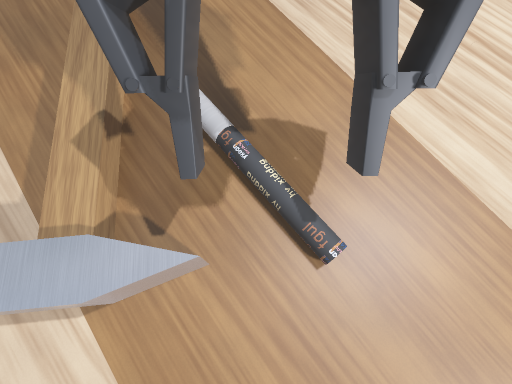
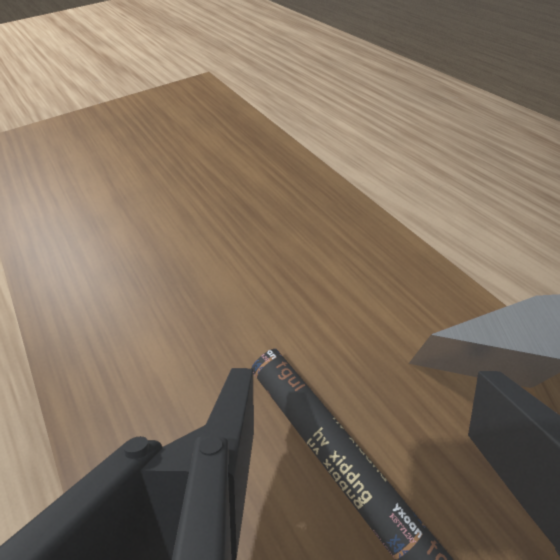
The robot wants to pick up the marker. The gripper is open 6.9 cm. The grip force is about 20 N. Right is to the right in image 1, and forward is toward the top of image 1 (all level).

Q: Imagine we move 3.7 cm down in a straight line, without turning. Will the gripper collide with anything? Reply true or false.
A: false
